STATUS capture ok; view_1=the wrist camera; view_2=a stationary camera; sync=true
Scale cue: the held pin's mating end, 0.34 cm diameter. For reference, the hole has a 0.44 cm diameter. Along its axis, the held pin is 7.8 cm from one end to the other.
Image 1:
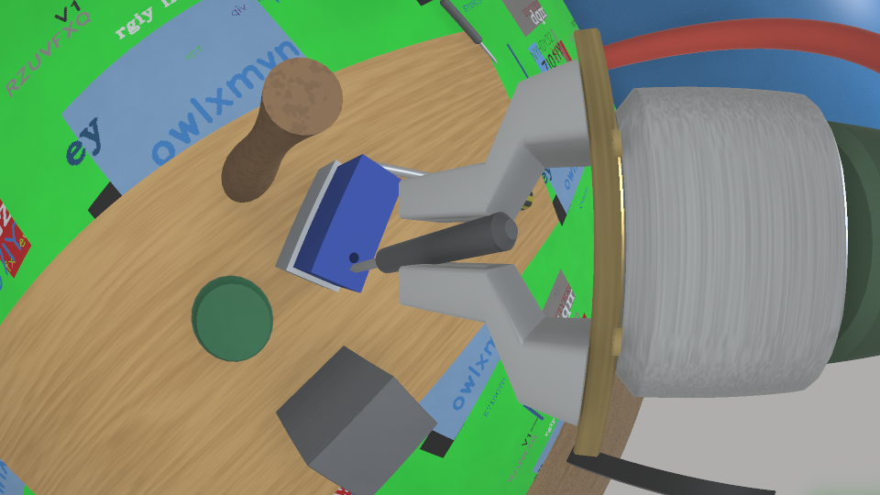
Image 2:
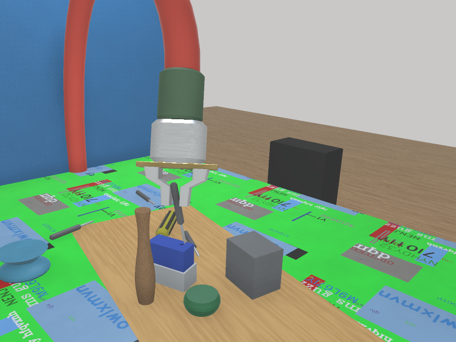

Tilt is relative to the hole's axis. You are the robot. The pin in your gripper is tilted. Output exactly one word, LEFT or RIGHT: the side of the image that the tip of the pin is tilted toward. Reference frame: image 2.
RIGHT

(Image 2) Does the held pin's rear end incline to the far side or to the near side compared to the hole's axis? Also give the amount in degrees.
Far side, 1°

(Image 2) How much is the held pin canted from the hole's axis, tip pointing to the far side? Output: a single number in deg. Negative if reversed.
-1

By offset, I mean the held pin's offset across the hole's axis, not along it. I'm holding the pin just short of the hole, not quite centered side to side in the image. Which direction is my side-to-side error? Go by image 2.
Rightward.

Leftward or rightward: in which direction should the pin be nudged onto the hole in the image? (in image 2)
Leftward

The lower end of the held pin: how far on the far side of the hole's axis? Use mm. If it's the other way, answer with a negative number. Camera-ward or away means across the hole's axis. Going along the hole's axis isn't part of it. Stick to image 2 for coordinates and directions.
-3.4

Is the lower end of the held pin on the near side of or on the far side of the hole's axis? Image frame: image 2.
Near side
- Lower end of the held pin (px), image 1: [350, 269]
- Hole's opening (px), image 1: [354, 257]
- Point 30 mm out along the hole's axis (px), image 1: [394, 261]
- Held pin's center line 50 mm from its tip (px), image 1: [428, 250]
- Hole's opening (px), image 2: [181, 244]
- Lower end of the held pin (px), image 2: [185, 244]
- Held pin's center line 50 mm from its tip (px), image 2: [177, 205]
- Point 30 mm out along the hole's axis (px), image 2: [181, 221]
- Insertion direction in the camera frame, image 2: [-0.03, 0.95, 0.31]
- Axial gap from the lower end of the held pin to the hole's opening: 2.3 mm
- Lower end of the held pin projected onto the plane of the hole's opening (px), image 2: [185, 245]
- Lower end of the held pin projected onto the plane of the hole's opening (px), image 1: [347, 269]
